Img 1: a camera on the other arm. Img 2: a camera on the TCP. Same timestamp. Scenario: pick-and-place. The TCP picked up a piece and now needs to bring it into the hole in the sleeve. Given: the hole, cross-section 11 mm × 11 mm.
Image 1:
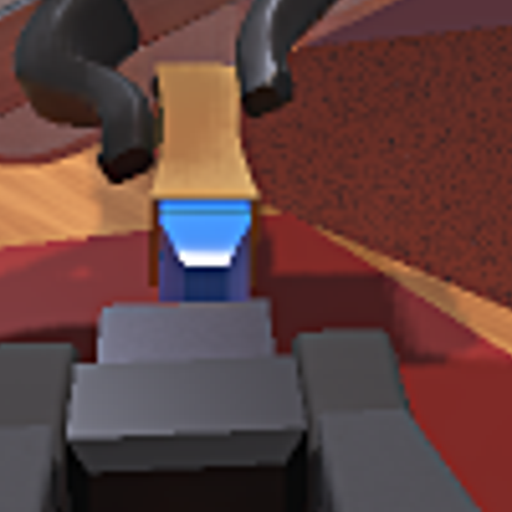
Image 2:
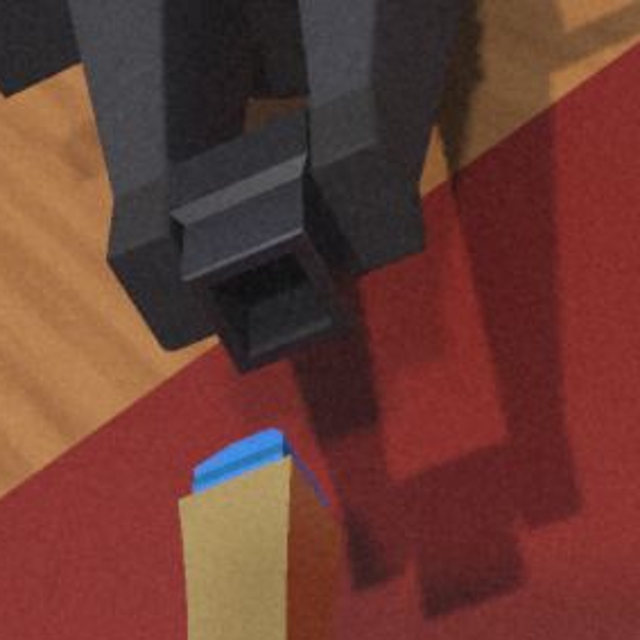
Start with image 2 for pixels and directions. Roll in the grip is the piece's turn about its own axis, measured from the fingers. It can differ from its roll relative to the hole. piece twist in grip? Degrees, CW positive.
-27.7°

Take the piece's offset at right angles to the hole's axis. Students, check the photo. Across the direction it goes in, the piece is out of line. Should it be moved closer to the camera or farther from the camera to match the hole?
Closer

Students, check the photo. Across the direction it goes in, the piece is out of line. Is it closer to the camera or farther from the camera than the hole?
Farther

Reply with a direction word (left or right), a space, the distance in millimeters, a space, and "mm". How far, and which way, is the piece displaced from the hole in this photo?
left 1.1 mm
